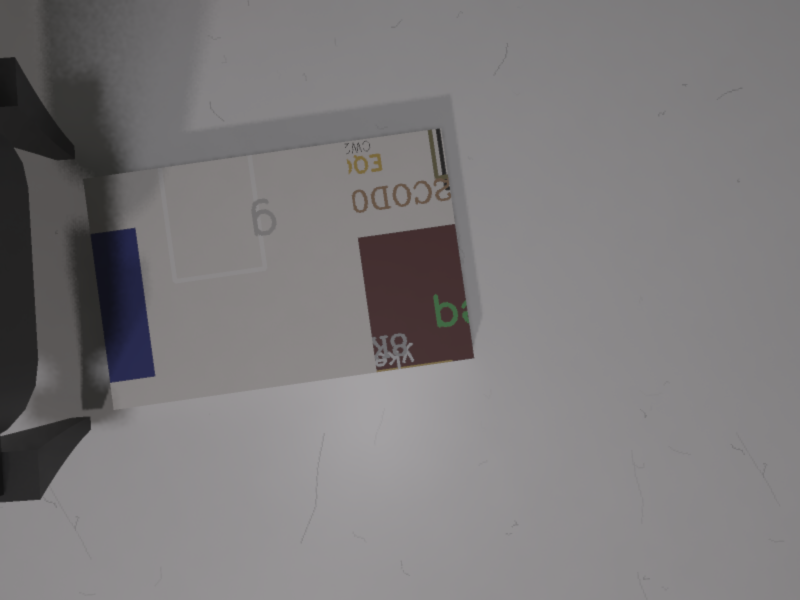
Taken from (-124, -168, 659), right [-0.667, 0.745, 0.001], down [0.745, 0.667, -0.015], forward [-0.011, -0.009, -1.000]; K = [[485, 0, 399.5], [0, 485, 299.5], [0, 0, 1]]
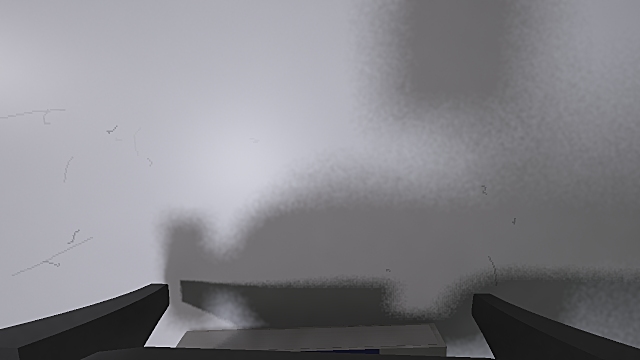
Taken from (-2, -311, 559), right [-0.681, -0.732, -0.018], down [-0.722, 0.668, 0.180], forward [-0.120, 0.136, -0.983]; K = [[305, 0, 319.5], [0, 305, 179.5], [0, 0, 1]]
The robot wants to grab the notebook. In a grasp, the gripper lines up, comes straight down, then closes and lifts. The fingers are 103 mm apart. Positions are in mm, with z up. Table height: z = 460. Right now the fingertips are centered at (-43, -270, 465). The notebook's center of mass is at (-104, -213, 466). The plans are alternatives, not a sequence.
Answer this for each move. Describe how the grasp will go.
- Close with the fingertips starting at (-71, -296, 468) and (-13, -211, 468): It slips out as the fingers close.
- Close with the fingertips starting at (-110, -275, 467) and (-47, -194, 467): It's held firmly, and lifts cleanly.
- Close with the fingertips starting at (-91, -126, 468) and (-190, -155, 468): It slips out as the fingers close.
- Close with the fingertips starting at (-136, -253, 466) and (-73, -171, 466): It's held firmly, and lifts cleanly.
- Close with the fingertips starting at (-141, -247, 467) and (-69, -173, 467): It's held firmly, and lifts cleanly.
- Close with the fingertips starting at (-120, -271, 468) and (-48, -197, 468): It's held firmly, and lifts cleanly.
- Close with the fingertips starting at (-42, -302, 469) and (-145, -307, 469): The fingers miss it, and close on air.
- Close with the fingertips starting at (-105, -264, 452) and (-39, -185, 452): A finger hits the notebook on the way in.
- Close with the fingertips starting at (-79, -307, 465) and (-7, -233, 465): The fingers miss it, and close on air.
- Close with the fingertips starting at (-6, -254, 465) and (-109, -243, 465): A finger hits the notebook on the way in.
